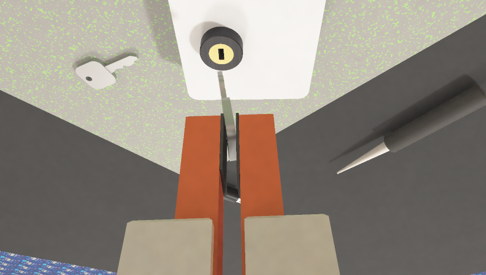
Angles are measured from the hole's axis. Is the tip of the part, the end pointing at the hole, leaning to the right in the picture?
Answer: No

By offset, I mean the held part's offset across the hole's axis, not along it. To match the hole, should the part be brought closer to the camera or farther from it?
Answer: Farther
